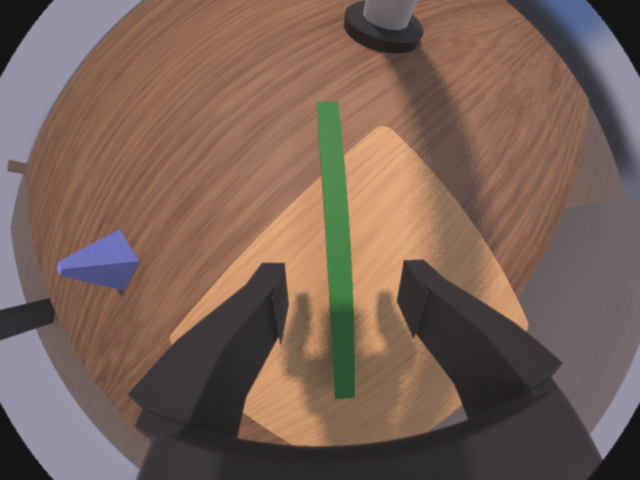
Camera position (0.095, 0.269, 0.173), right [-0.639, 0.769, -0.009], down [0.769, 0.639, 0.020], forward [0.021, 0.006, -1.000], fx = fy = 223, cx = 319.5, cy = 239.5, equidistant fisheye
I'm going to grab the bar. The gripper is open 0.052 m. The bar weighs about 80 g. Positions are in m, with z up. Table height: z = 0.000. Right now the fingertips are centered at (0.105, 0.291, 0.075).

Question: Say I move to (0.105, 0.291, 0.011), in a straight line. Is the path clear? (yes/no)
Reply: yes
